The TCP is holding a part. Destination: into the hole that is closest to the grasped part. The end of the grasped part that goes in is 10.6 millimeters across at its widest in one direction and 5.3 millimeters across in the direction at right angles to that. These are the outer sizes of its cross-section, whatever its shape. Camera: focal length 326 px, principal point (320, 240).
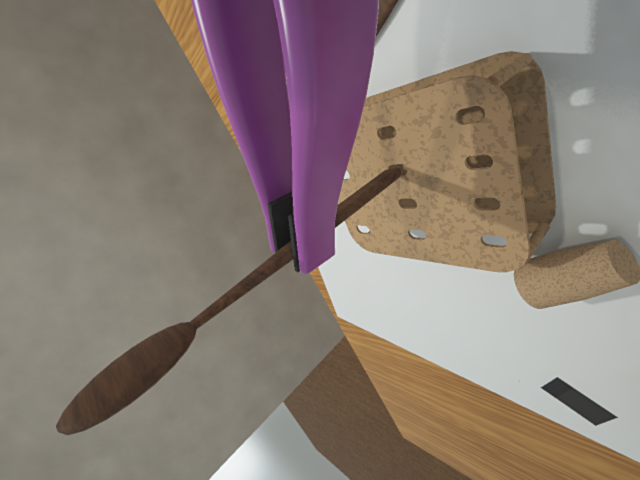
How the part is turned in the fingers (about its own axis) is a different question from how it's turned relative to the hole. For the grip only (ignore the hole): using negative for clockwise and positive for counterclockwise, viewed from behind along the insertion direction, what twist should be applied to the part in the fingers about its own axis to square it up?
-23°
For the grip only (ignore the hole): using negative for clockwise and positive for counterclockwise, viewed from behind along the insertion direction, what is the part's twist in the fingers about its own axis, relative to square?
23°
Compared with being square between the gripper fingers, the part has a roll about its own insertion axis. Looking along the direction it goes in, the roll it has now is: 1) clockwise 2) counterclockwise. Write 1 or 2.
2
